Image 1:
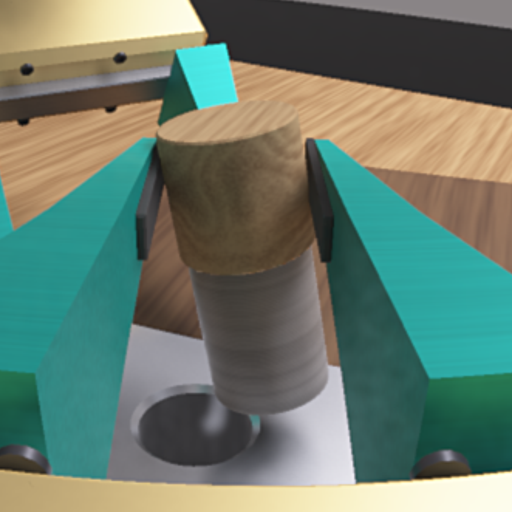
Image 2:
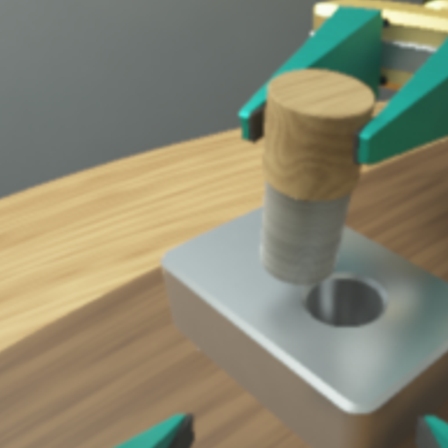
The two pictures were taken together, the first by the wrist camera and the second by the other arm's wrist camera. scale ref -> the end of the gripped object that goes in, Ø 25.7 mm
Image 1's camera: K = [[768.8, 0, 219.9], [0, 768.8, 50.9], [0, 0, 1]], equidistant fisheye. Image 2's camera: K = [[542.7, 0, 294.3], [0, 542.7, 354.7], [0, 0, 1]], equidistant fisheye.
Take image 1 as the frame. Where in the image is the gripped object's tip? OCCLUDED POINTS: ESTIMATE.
(271, 380)

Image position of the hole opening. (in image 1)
(195, 422)

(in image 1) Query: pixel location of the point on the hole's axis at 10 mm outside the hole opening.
(194, 389)

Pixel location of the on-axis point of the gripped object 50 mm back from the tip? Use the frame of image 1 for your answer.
(235, 173)

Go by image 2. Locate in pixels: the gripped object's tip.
(298, 257)

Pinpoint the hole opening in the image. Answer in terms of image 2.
(345, 298)

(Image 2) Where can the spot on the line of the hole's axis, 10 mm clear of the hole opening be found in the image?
(346, 274)

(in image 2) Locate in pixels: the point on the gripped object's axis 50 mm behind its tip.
(317, 126)

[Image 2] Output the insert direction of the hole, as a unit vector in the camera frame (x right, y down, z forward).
[0.02, 0.70, 0.71]

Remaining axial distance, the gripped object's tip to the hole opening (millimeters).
12.0 mm

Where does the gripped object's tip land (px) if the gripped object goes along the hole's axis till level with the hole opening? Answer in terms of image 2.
(299, 285)

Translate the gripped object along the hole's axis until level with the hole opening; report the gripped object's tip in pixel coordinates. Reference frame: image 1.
(269, 420)

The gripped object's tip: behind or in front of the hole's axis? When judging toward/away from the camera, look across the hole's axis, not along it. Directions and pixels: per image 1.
behind

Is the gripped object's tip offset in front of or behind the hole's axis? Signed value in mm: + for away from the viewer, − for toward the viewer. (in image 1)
1.3

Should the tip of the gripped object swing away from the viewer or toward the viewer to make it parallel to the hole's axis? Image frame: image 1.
away

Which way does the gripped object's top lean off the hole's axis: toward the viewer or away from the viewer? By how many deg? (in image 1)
away, 4°

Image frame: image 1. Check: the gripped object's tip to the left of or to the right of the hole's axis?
right

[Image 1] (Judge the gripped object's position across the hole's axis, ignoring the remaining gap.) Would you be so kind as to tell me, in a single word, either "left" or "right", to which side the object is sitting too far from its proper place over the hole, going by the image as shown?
right
